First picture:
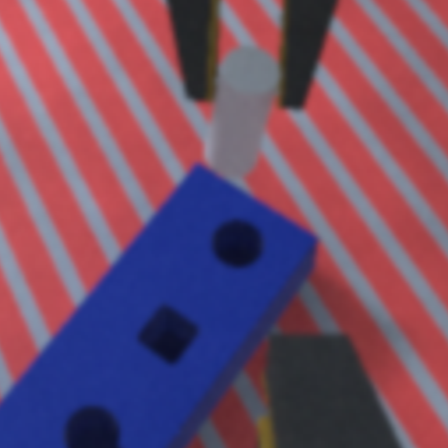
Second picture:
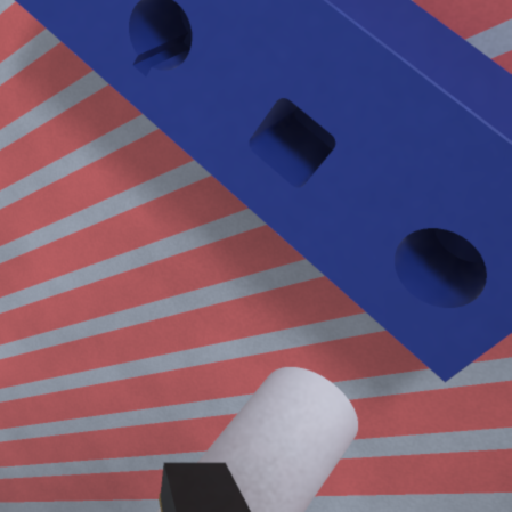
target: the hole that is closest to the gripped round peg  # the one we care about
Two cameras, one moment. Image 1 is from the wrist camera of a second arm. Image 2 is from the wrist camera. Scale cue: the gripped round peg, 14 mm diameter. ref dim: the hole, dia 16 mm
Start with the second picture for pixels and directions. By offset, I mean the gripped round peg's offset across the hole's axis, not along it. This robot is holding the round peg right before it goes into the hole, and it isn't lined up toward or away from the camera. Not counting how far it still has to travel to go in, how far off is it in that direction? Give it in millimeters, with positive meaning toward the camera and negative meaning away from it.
+2.0 mm
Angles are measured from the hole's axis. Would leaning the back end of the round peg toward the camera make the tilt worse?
No
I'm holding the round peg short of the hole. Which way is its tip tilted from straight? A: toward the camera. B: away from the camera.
A
